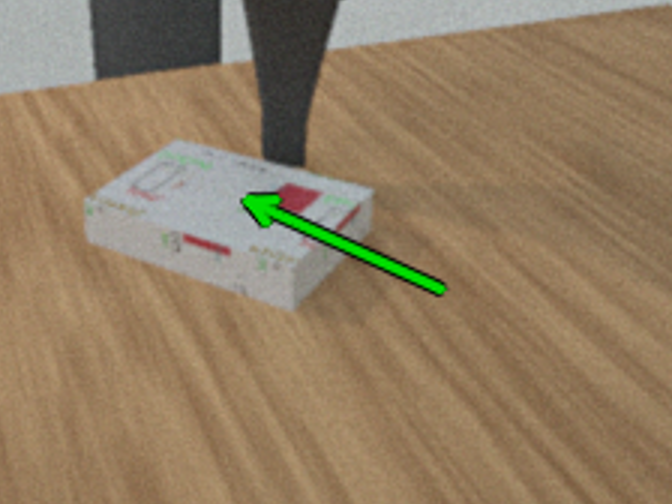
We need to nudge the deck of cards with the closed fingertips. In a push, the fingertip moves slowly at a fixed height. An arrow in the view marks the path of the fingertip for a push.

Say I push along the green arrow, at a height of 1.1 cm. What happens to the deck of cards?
It slides, and turns counterclockwise by about 15° (seen from above).
